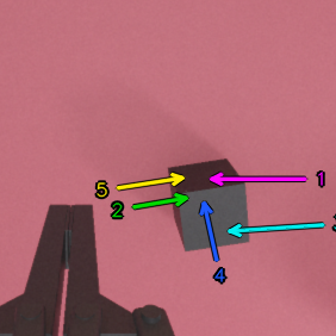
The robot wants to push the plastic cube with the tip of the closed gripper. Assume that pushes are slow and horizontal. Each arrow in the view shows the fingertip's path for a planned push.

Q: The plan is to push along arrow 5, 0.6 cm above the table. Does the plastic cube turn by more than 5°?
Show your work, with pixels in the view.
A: The push goes from (118, 187) to (182, 177).
In the view, it goes mostly right.
The center of mass is at (206, 203). Projected to the push's height, it's at (201, 193).
The push's line passes above the center of mass.
Pushing right, above the center of mass, turns it clockwise.
Answer: Yes
